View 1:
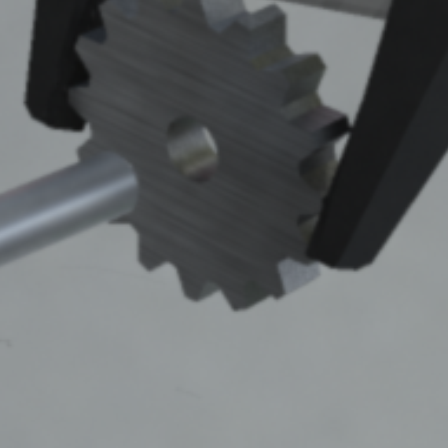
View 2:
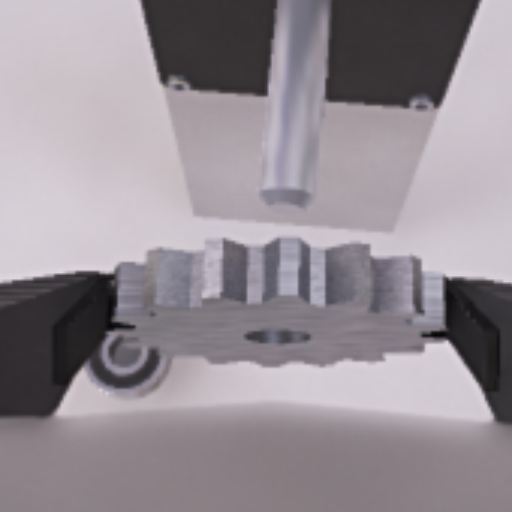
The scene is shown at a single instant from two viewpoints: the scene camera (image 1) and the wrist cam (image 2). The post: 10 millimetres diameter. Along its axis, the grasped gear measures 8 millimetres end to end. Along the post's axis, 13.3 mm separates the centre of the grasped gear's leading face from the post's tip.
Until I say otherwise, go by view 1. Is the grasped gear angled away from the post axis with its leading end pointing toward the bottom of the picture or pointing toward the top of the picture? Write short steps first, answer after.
Leading end at [191, 149]
10 mm back along its center line: [236, 128]
If it were straight, that would be at [239, 129]
The difference has a component of 2.7 px toward the top of the picture
At about 6.37 px/mm, that's 2.7 / 6.37 = 0.4 mm
Its rear end leans asin(0.4 / 10) = 2° that way, so its leading end points toward the bottom of the picture
So: Down

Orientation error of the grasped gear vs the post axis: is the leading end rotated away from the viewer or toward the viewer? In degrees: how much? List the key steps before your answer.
Leading end at [191, 149]
10 mm back along its center line: [236, 128]
If it were straight, that would be at [239, 129]
The difference has a component of 2.1 px away from the viewer
At about 3.97 px/mm, that's 2.1 / 3.97 = 0.5 mm
Its rear end leans asin(0.5 / 10) = 3° that way, so its leading end points toward the viewer
So: Toward, 3 deg
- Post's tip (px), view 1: [125, 178]
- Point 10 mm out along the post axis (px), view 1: [175, 157]
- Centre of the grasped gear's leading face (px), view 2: [278, 286]
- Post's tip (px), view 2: [285, 209]
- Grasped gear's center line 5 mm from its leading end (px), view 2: [278, 317]
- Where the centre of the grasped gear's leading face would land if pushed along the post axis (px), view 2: [285, 208]
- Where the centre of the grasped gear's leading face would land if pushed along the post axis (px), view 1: [125, 176]
